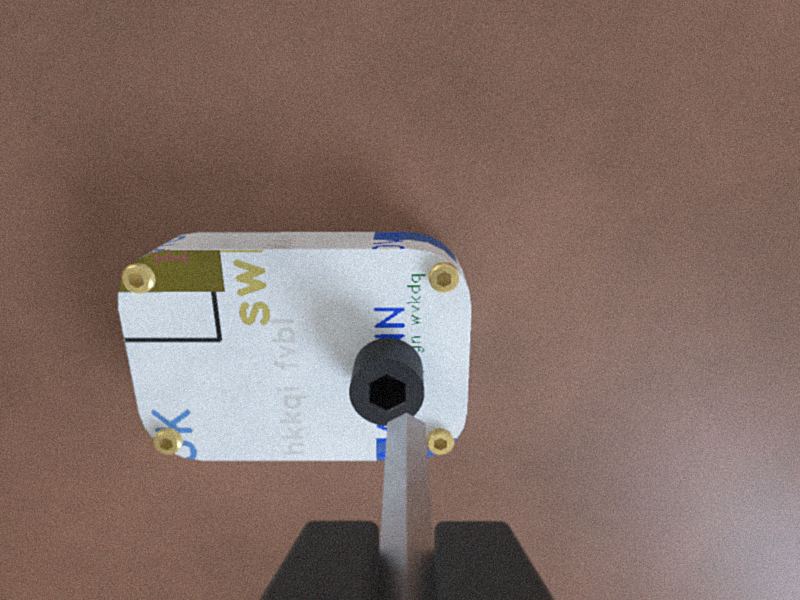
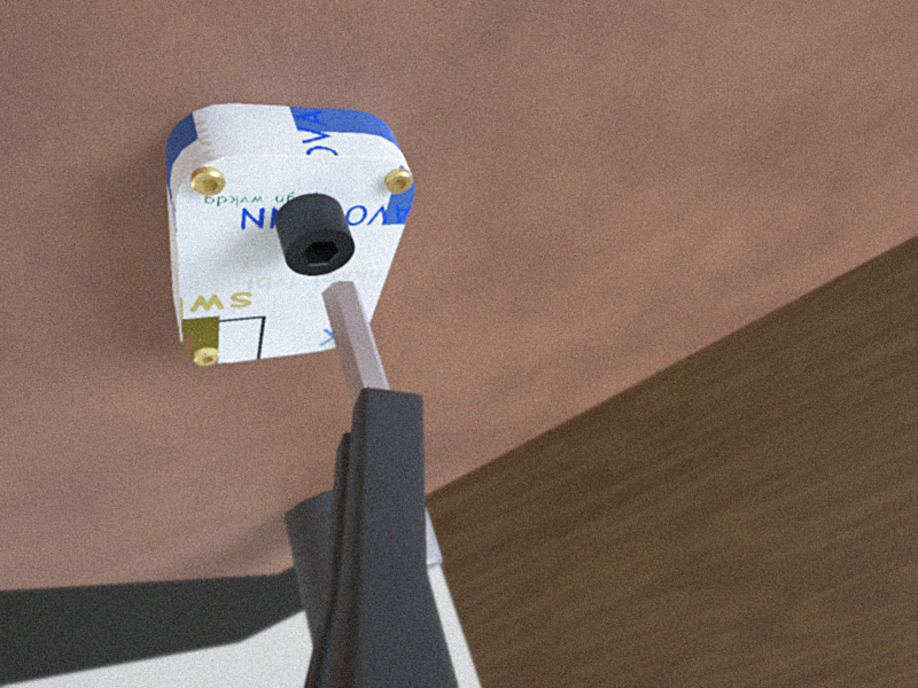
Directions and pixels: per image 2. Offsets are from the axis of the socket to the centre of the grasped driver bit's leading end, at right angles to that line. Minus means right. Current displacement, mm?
-1.3 mm
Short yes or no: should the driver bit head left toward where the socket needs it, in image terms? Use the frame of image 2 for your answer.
Yes
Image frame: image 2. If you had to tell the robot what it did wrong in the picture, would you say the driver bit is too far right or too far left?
I'd say it's too far right.
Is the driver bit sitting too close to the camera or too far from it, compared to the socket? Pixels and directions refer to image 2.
Too close
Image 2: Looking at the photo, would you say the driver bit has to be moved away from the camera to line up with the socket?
Yes
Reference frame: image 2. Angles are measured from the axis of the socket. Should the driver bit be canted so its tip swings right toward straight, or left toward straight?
Left
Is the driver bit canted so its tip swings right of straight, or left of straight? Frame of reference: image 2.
Right
